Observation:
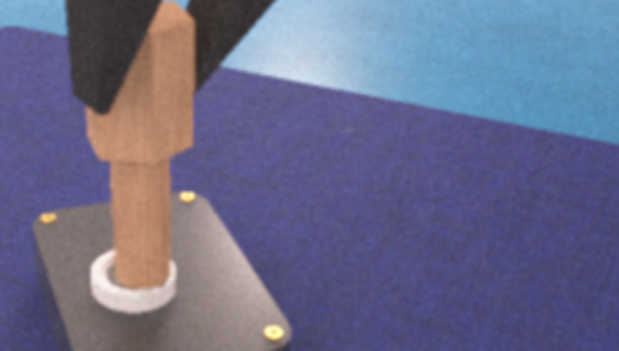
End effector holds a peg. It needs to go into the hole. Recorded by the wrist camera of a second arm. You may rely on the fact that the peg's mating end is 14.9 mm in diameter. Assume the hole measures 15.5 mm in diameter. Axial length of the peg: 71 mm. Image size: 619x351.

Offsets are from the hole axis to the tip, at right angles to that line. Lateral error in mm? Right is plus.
2.4 mm
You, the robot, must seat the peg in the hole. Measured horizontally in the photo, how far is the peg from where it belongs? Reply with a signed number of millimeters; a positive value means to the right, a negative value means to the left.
+2.4 mm
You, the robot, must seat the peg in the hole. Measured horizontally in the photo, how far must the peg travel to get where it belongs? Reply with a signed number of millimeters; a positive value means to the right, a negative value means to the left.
-2.4 mm
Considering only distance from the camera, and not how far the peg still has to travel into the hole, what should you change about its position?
Move it farther from the camera
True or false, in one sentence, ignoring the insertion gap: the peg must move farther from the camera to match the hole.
True, it must move farther from the camera.
